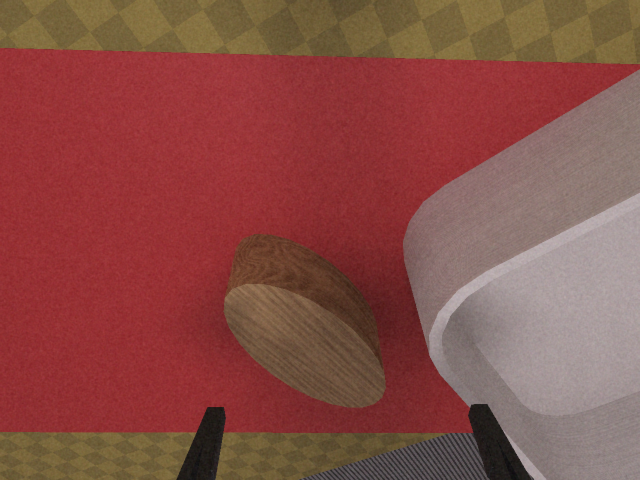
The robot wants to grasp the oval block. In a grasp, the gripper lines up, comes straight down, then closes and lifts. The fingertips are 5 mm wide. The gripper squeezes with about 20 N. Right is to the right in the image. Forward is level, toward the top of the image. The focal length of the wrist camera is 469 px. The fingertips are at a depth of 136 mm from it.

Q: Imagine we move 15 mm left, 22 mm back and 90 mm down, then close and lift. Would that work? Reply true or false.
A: false

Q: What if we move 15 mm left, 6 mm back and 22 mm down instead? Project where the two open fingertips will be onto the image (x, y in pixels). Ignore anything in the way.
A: (192, 367) and (403, 365)
